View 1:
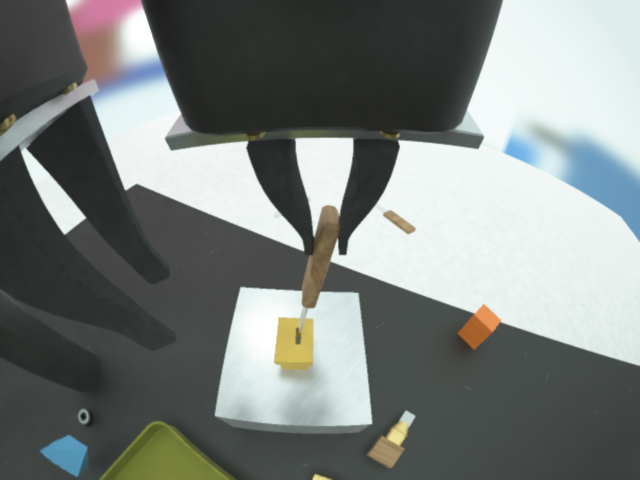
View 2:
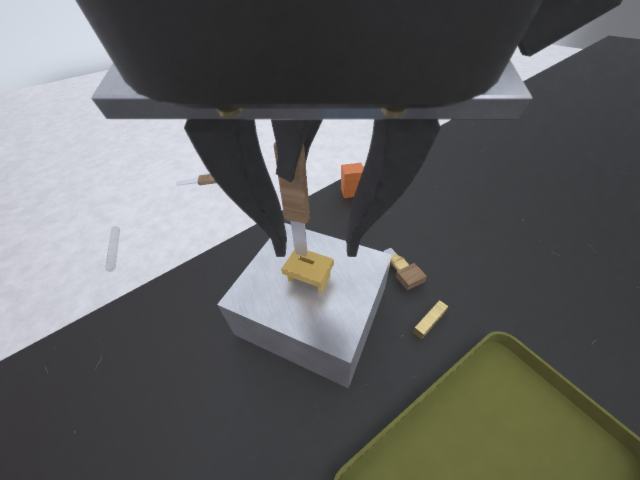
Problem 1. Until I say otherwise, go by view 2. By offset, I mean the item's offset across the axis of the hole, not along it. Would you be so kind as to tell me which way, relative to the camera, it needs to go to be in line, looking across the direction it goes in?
Toward the camera
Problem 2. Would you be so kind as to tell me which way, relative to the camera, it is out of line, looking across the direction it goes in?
Away from the camera
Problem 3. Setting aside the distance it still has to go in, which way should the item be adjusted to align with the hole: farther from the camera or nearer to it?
Nearer
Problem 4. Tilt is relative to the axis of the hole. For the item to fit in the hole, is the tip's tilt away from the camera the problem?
No
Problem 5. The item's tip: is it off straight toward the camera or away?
Toward, by 10°.
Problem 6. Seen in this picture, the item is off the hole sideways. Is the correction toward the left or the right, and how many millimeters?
Toward the right, 3.6 mm
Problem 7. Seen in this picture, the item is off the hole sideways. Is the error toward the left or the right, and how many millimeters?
Toward the left, 3.6 mm
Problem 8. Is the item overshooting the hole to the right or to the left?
left
